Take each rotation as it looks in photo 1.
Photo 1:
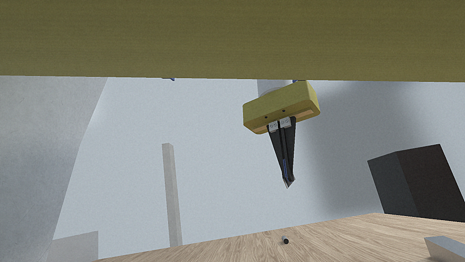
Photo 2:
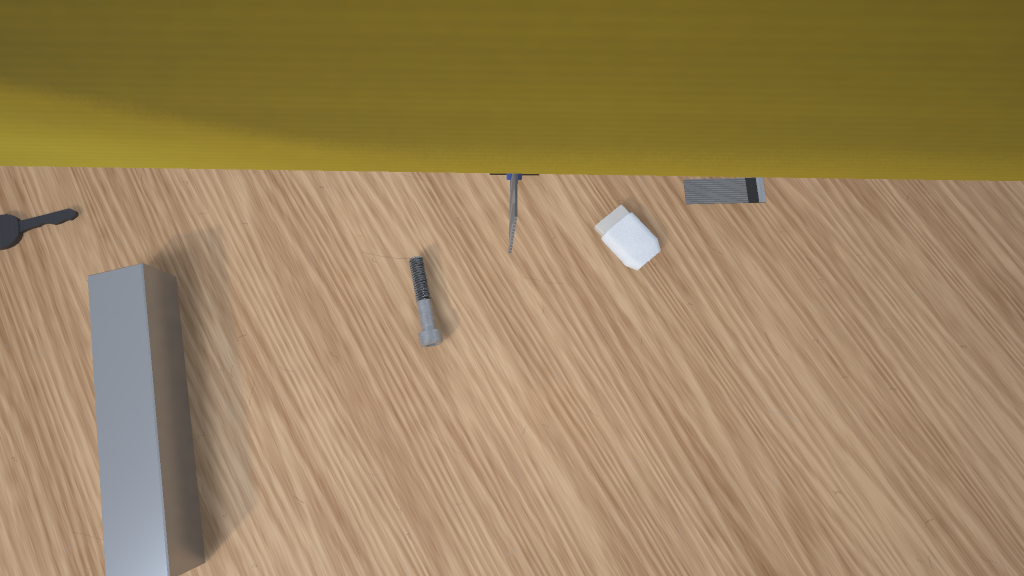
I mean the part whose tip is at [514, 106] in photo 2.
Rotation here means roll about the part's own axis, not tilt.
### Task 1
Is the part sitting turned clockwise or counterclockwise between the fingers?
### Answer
counterclockwise
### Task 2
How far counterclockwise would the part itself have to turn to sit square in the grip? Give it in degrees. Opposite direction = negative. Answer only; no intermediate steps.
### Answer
-5.2
